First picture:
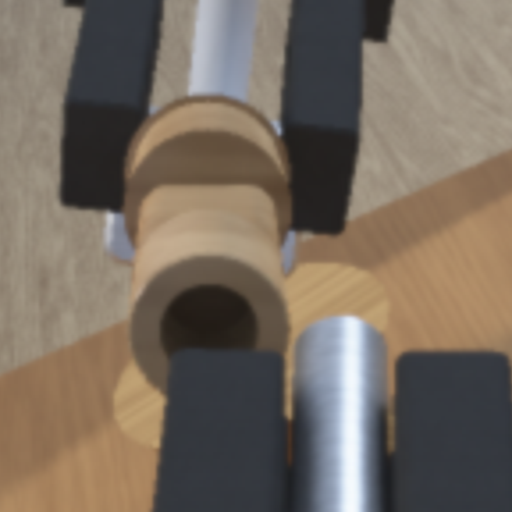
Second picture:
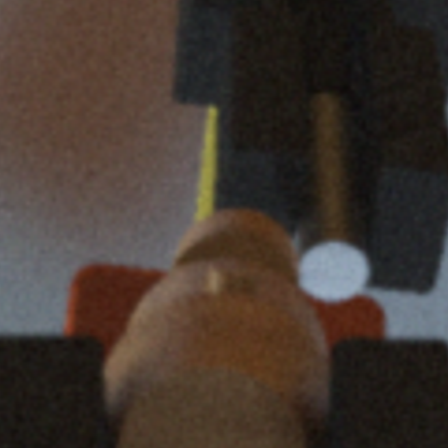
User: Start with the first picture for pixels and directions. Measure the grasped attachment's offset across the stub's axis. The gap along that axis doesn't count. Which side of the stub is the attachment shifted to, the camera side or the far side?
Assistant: The far side, 3 mm.
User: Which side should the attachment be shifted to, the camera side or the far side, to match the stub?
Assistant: The camera side, 3 mm.
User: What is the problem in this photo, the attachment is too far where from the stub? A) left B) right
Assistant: A
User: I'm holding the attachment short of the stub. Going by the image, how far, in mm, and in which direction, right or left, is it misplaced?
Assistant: 12 mm, left
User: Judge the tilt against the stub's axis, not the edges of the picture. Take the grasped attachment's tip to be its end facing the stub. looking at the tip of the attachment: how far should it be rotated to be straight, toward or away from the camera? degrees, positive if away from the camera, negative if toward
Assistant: +24°
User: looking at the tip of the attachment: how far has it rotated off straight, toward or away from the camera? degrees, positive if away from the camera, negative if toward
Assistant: -24°
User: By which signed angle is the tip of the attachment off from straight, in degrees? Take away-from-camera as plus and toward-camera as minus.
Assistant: -24°
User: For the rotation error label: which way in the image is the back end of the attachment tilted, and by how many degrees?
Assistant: Left, 3°
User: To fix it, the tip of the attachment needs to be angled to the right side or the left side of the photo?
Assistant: It needs to be angled to the left side.
